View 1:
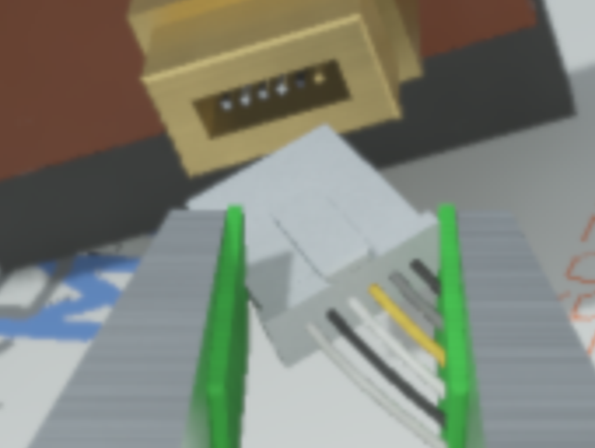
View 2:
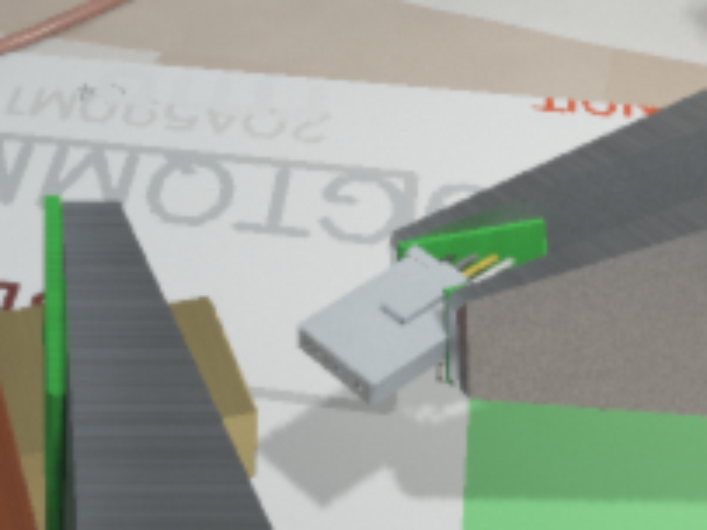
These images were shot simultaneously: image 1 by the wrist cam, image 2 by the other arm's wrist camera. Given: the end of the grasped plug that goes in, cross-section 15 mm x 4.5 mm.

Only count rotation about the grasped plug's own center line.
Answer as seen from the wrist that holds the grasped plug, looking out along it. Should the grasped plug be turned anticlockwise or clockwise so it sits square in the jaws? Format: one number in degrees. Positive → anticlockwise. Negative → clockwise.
-22
